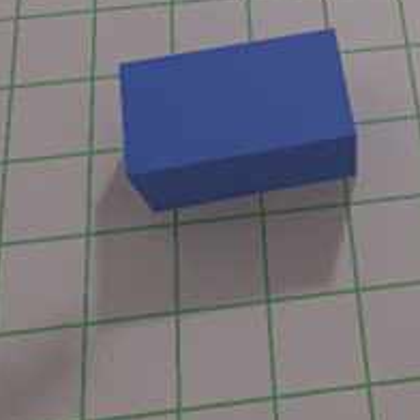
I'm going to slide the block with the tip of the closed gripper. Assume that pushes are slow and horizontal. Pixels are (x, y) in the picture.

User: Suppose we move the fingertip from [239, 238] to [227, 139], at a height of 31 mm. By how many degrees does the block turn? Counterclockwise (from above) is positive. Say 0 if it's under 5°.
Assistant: -20

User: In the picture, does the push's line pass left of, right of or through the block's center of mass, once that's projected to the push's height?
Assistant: Left of it

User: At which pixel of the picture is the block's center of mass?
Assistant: [242, 122]
